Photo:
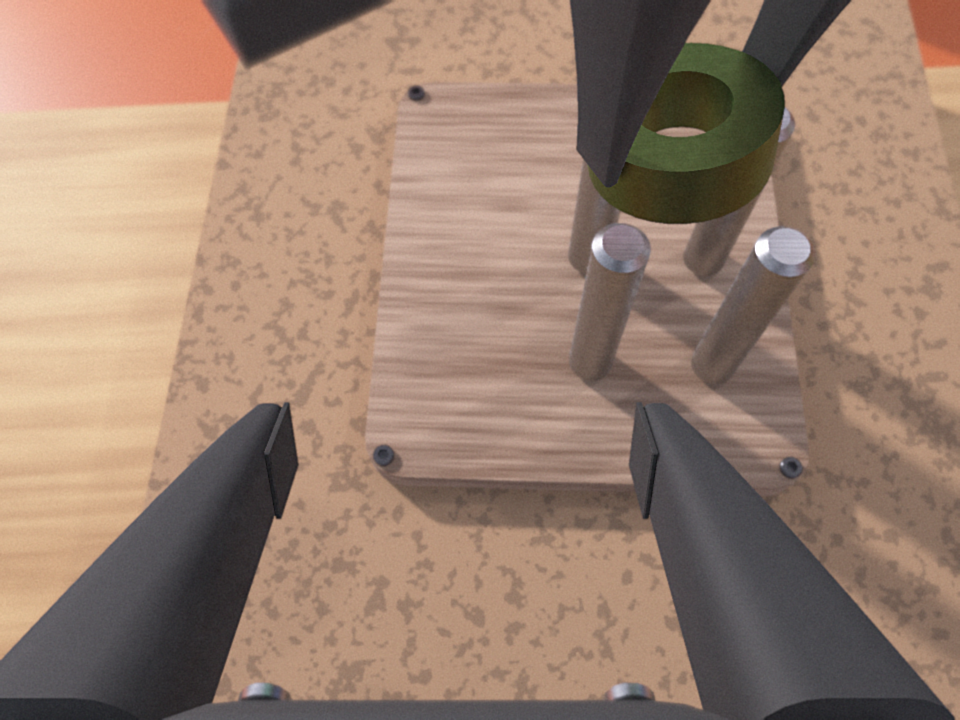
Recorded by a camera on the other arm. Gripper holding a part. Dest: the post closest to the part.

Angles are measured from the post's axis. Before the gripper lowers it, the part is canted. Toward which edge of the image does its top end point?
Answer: Left

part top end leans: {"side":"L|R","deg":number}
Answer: {"side":"L","deg":11.0}

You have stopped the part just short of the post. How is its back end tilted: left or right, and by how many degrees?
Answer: Left, 11.0°

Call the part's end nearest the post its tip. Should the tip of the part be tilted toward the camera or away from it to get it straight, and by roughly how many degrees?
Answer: Away from the camera, 6.9°

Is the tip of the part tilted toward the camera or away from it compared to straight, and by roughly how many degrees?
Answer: Toward the camera, 6.9°

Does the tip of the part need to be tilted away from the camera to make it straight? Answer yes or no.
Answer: yes

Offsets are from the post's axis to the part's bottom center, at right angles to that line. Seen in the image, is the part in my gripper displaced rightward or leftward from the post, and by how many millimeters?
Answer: Rightward, 5.2 mm
